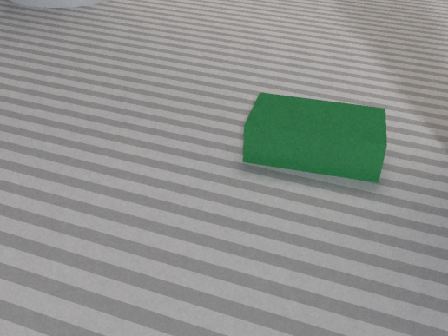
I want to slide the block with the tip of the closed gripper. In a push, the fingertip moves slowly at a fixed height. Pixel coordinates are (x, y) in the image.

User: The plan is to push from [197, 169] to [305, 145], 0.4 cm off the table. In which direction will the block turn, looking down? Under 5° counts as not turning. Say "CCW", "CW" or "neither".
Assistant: CW
